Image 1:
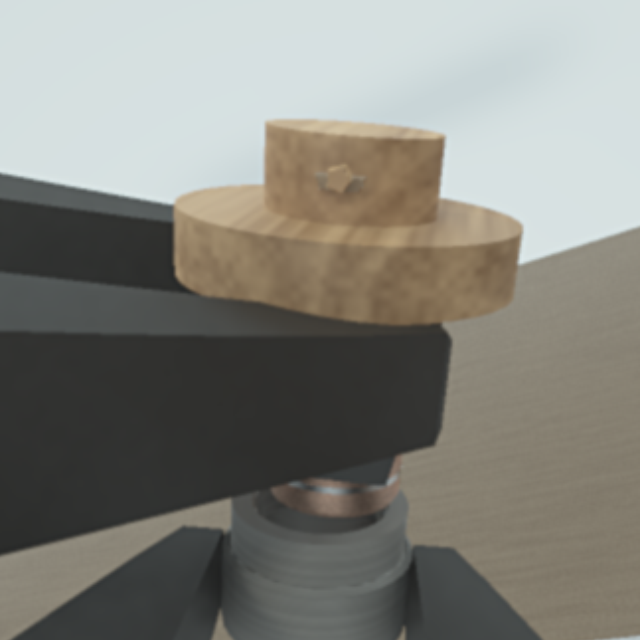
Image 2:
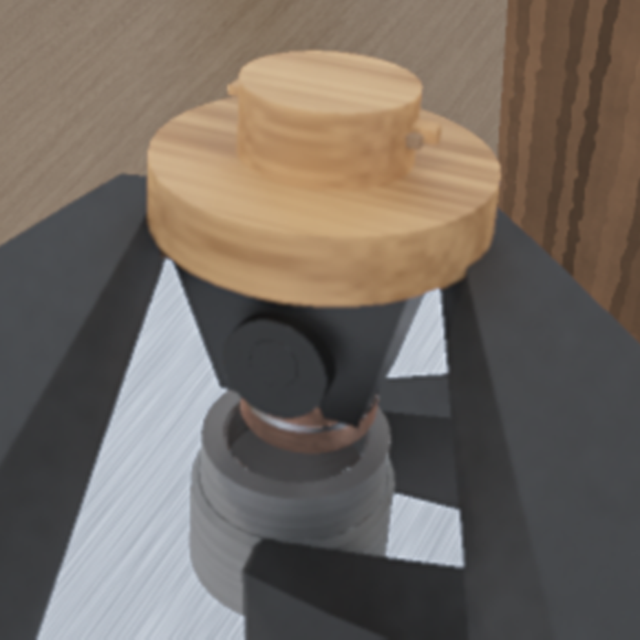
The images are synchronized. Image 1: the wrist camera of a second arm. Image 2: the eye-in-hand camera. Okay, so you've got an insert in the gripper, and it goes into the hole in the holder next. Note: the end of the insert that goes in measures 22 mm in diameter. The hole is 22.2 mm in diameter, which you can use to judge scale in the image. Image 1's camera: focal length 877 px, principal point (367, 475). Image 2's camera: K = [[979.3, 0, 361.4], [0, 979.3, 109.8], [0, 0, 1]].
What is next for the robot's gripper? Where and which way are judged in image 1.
Shift the insert 2.0 mm left and 1.2 mm farther from the camera. Then push it straight in.
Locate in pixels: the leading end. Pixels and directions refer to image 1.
(333, 487)
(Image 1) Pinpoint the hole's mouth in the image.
(320, 499)
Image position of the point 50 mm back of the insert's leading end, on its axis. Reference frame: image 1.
(352, 174)
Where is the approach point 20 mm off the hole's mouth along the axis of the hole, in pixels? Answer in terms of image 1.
(326, 389)
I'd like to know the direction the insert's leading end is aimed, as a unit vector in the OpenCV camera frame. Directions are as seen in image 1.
[-0.07, 0.90, 0.43]
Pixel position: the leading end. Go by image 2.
(308, 408)
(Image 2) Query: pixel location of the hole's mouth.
(296, 430)
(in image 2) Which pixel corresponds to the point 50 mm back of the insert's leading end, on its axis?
(328, 120)
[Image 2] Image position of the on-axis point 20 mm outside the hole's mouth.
(304, 324)
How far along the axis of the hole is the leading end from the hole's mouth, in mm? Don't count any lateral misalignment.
3.1 mm
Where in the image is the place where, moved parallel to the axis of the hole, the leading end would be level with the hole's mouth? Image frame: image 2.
(307, 424)
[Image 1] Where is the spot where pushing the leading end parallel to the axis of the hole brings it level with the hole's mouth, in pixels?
(332, 503)
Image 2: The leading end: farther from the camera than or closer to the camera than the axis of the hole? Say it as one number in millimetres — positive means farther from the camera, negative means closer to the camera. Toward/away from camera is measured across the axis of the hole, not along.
1.7
